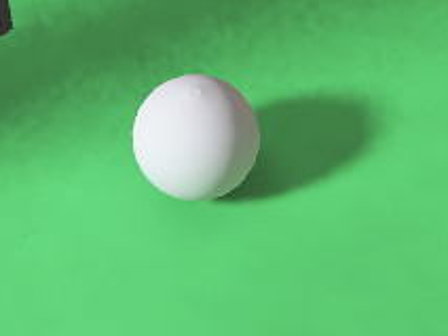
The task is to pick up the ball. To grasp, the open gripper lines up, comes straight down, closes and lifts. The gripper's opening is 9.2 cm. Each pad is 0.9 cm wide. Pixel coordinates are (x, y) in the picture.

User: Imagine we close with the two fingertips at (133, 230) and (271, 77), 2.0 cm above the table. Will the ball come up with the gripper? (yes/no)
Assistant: yes
